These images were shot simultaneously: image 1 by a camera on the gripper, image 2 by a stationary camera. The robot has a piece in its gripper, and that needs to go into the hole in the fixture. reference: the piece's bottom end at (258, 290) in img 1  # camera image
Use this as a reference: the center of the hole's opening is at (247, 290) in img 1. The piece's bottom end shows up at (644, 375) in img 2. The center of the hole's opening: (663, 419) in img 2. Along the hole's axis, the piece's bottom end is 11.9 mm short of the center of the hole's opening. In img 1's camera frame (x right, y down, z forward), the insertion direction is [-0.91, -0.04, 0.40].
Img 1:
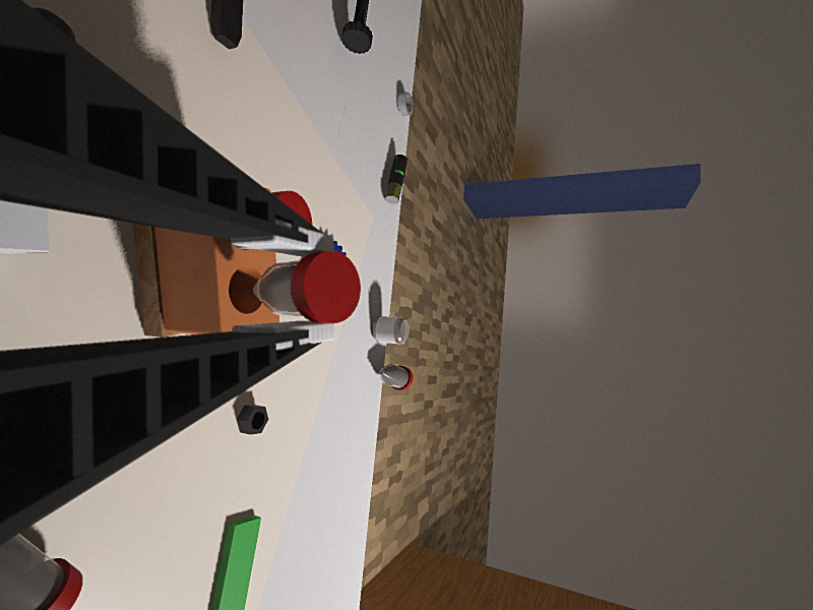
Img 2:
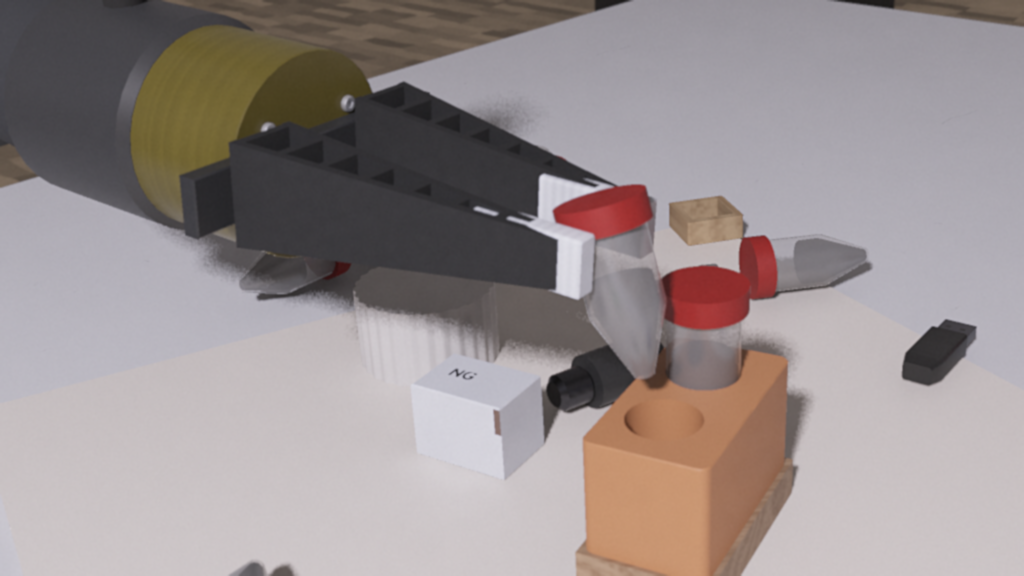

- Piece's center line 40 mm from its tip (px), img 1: (317, 287)
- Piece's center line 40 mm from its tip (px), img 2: (608, 233)
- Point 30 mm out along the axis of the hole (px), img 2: (663, 319)
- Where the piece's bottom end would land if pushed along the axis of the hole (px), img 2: (645, 413)
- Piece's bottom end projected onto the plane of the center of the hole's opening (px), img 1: (237, 289)
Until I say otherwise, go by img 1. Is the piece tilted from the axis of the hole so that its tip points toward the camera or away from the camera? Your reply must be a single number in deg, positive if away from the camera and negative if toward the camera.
+16
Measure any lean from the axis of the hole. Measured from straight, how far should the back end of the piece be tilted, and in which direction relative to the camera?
16°, away from the camera
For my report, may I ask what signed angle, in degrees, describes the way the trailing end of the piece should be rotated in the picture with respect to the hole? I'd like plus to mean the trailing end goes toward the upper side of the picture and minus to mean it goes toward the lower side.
-2°
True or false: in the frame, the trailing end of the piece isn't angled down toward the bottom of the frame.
True
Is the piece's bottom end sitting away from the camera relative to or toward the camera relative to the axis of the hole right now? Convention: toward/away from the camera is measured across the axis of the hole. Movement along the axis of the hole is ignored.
Toward
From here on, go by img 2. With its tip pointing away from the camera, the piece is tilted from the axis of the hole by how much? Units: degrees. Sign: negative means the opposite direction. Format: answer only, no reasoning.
-10
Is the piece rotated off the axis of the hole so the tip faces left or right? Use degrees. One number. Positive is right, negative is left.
+13
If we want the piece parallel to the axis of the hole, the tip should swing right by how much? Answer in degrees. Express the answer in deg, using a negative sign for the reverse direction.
-13
